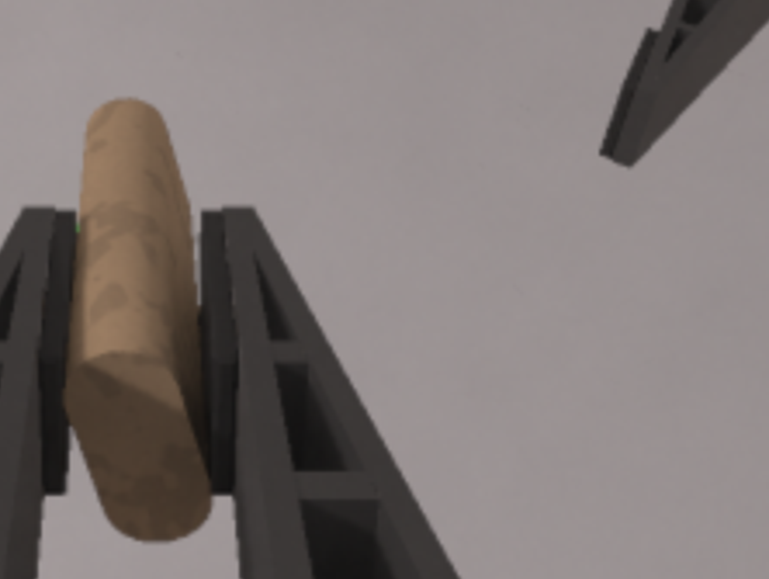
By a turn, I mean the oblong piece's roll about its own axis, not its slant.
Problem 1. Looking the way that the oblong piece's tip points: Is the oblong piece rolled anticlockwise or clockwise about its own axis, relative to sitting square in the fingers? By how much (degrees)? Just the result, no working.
anticlockwise, 15°
